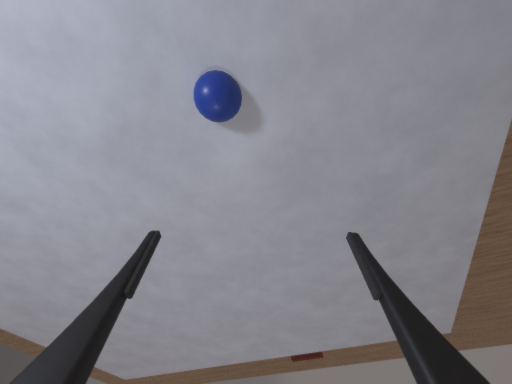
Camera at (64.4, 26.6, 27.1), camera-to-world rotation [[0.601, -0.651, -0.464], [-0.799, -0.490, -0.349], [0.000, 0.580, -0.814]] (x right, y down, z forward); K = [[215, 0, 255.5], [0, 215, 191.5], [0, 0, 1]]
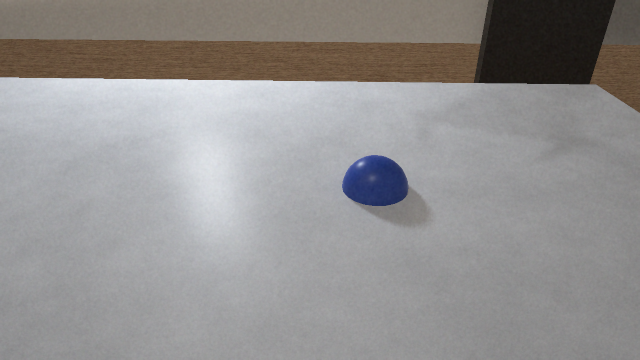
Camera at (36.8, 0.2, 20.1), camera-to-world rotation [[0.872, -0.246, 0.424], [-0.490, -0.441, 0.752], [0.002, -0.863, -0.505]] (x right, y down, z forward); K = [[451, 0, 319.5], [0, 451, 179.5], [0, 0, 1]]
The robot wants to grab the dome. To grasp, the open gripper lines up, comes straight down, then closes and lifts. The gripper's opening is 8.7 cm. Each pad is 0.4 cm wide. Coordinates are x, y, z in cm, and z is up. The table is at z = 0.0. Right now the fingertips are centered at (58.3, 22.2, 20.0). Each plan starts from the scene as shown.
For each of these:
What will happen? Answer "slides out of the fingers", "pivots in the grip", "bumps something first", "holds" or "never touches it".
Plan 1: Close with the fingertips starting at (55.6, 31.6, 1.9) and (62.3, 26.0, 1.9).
never touches it
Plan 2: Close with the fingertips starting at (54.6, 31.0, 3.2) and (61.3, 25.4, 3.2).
never touches it
